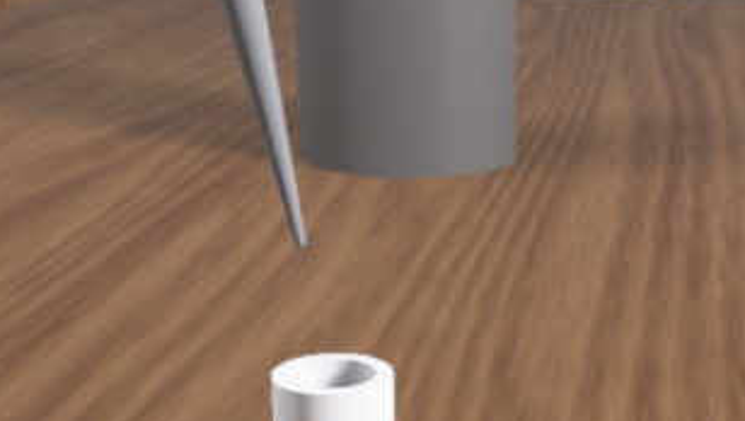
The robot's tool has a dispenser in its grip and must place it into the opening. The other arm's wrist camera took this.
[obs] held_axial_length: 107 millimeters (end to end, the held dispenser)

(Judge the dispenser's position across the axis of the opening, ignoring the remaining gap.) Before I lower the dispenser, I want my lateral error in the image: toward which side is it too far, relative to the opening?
The left.
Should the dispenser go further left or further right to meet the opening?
right
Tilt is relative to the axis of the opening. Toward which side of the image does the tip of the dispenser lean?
Right
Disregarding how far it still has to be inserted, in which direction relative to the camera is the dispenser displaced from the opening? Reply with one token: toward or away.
away
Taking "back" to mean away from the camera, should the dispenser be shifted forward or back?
forward
